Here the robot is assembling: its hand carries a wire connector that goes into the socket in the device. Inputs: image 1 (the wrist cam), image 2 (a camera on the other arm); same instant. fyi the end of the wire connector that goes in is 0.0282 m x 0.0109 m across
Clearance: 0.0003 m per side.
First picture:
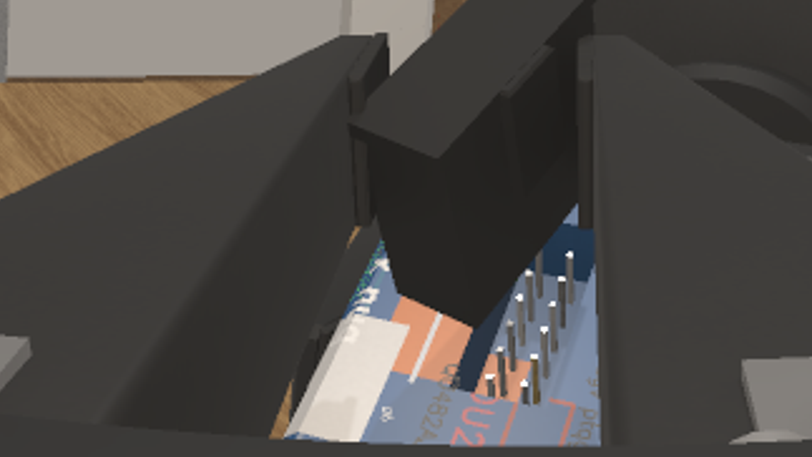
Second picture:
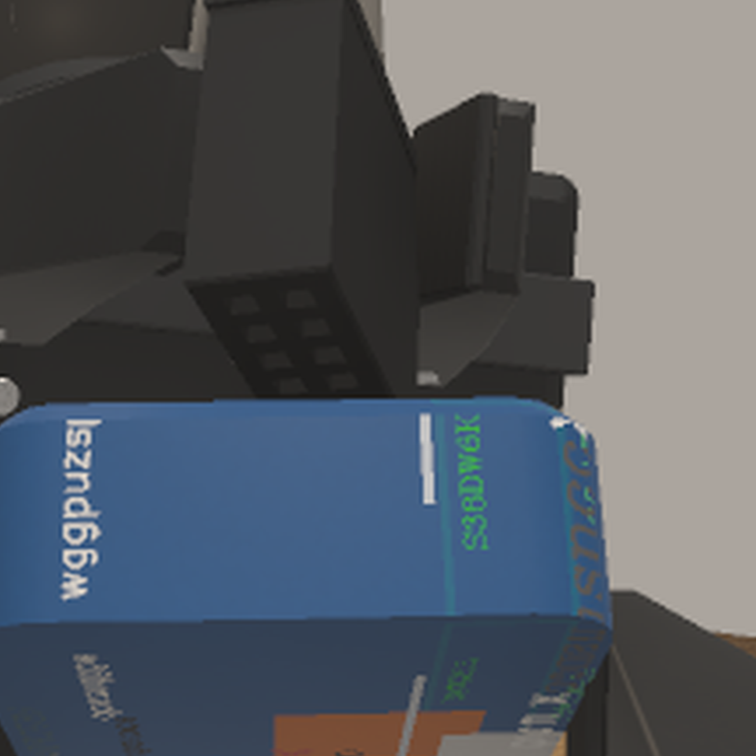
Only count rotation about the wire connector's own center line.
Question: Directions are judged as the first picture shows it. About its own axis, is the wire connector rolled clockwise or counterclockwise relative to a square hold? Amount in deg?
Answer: 31° clockwise
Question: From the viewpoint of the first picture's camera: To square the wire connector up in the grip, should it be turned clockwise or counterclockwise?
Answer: Counterclockwise
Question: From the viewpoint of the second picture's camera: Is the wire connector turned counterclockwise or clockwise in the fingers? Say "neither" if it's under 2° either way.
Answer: Counterclockwise
